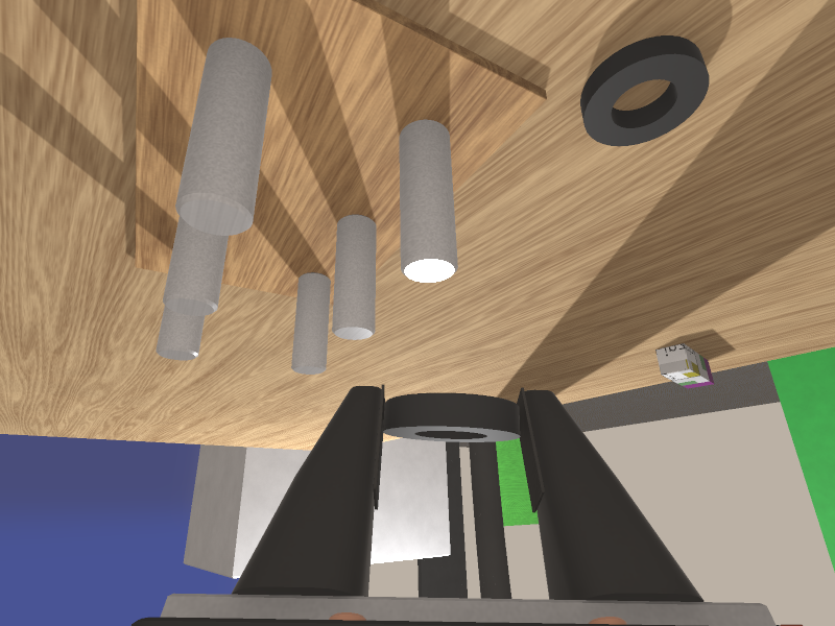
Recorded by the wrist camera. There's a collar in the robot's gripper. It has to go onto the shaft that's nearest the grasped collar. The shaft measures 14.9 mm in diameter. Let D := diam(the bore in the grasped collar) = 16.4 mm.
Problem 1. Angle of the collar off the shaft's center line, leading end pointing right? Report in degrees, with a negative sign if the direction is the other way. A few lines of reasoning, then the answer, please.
Leading end at [451, 405]
10 mm back along its center line: [450, 450]
If it were straight, that would be at [453, 450]
The difference has a component of 3.0 px left
At about 4.48 px/mm, that's 3.0 / 4.48 = 0.7 mm
Its rear end leans asin(0.7 / 10) = 4° that way, so its leading end points right
Answer: 4
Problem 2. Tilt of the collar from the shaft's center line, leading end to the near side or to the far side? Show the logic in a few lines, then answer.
Leading end at [451, 405]
10 mm back along its center line: [450, 450]
If it were straight, that would be at [453, 450]
The difference has a component of 0.1 px to the far side
At about 0.5 px/mm, that's 0.1 / 0.5 = 0.2 mm
Its rear end leans asin(0.2 / 10) = 1° that way, so its leading end points to the near side
Answer: near side
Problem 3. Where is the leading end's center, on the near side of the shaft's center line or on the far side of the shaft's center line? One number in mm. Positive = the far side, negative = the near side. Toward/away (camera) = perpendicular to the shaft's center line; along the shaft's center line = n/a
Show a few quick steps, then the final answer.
Leading end at [451, 405], shaft at [429, 271]
Gap along the axis ≈ 35.0 mm
Pushed straight on, it lands at [444, 271]
Its miss has a component of 0.4 px to the far side
Scale that way ≈ 1.8 px/mm
Offset = 0.4 / 1.8 = 0.2 mm
Answer: 0.2
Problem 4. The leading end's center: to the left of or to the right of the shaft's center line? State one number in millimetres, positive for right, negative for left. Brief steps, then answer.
Leading end at [451, 405], shaft at [429, 271]
Gap along the axis ≈ 35.0 mm
Pushed straight on, it lands at [444, 271]
Its miss has a component of 15.1 px right
Scale that way ≈ 3.86 px/mm
Offset = 15.1 / 3.86 = 3.9 mm
Answer: 3.9
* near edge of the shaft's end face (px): [428, 259]
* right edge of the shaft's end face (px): [454, 270]
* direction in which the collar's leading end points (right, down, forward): [0.04, -0.94, 0.35]
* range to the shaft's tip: 12.2 cm
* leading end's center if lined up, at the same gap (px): [434, 406]
